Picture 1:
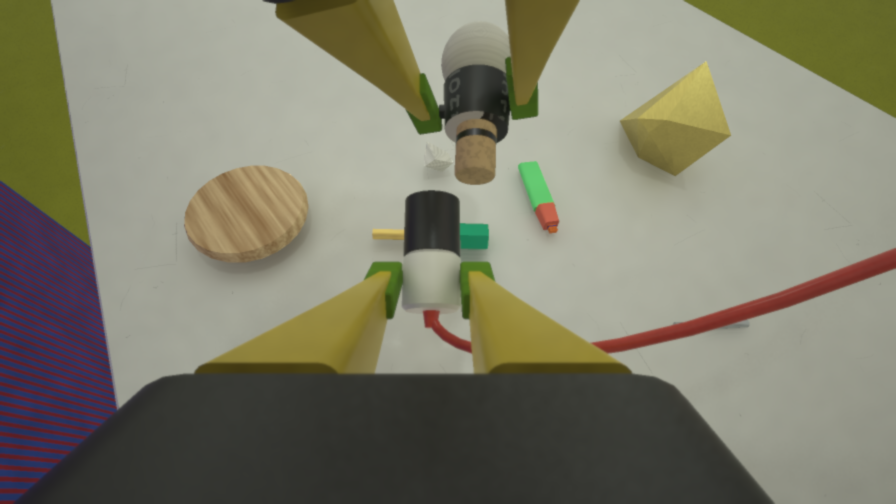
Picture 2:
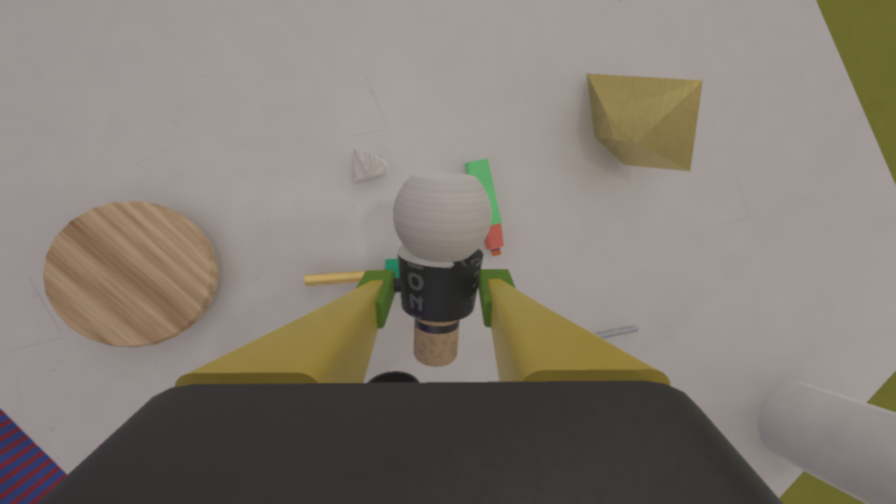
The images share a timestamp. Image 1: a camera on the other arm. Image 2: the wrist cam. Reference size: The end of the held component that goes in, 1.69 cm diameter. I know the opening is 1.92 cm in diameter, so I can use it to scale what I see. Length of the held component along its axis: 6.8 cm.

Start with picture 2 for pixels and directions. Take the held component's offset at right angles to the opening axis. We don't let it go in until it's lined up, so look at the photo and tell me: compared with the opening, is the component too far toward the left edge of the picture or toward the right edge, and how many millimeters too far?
Toward the right edge, 17 mm

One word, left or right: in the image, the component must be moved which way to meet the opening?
left

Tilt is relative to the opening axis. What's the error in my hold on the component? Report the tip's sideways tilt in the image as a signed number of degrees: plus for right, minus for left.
-2.9°

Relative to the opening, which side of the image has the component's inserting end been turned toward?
Left

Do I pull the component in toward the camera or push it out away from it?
Pull it in toward the camera, 3 mm.
